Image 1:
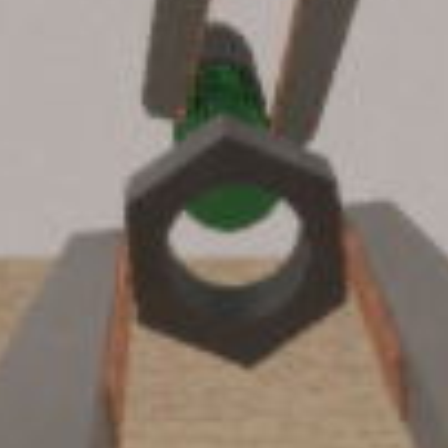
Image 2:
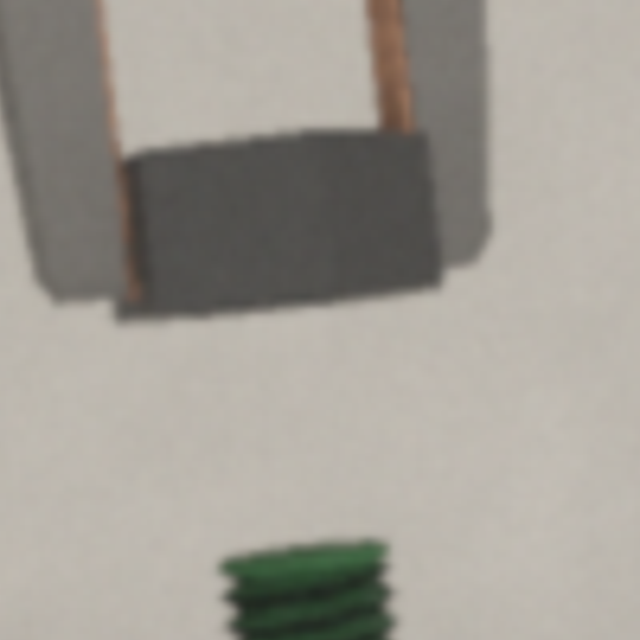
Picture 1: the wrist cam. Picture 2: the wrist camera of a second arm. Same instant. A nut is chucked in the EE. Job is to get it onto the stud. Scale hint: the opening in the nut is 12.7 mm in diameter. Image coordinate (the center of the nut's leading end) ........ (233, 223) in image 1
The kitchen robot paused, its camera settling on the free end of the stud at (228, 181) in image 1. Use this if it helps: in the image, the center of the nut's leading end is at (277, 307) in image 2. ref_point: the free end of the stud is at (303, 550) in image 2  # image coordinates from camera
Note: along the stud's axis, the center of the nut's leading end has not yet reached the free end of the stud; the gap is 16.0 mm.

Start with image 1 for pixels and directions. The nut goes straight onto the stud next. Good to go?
Yes. It's lined up and straight, so push it straight on.
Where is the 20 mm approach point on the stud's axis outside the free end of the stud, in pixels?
(237, 234)
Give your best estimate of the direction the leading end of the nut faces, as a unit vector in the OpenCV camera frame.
[-0.08, -0.17, 0.98]
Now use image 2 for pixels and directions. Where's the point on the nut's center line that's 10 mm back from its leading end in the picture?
(260, 154)
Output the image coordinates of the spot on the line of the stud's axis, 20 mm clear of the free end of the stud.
(268, 247)
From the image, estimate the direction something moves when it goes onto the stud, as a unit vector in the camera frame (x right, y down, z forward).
[0.11, 0.99, 0.07]
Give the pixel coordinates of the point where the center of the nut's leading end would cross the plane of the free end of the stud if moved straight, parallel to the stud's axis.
(305, 550)
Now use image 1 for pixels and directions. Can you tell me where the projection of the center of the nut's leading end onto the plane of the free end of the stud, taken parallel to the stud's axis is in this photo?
(227, 181)
